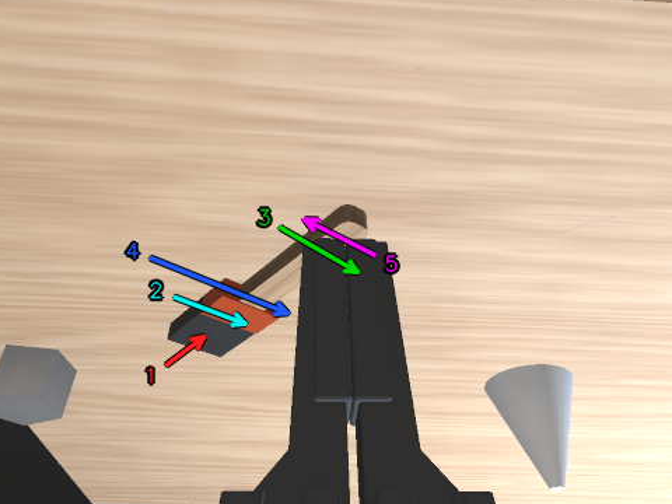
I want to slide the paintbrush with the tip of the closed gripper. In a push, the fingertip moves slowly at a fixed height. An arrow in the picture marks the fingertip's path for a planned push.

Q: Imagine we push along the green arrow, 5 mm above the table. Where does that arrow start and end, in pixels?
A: From [280, 227] to [357, 271]

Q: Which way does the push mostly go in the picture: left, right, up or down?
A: right

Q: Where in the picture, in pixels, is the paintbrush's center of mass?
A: [252, 298]

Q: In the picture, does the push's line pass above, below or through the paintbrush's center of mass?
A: Above it

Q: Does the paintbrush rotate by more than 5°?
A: Yes
